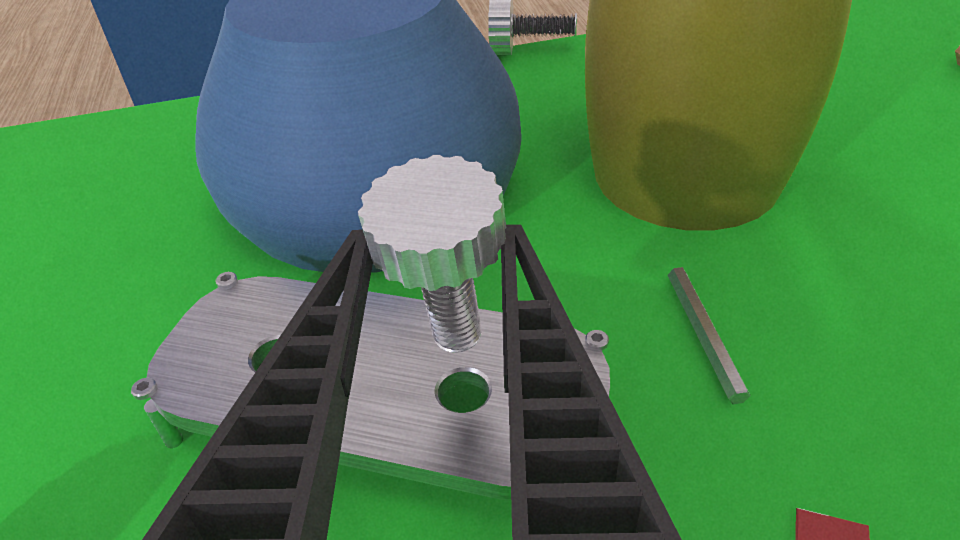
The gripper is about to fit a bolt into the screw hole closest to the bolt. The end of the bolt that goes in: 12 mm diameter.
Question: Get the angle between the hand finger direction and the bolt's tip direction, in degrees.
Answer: 85 deg
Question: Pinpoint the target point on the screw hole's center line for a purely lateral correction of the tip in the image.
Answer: [457, 339]
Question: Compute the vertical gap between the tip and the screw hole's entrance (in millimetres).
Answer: 19.1 mm
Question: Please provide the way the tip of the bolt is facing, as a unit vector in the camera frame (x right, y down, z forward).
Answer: [0.10, 0.67, 0.73]
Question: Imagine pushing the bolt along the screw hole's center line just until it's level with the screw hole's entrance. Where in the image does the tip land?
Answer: [463, 384]
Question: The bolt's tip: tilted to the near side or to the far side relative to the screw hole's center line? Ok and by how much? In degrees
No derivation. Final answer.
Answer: Far side, 5 deg
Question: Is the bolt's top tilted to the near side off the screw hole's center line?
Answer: Yes
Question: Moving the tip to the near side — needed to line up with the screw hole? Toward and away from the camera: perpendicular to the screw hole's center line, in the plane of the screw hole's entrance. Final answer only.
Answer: Yes
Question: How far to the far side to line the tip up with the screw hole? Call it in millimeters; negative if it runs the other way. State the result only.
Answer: -1.6
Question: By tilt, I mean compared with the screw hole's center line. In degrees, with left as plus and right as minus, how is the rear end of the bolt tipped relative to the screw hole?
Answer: +3°
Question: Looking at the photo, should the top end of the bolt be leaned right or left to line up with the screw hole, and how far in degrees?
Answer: Right, 3°
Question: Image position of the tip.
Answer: [457, 334]
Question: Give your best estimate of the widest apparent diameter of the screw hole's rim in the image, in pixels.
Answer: 52 px
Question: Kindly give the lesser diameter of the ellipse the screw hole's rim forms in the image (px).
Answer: 41 px
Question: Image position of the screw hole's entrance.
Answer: [463, 389]
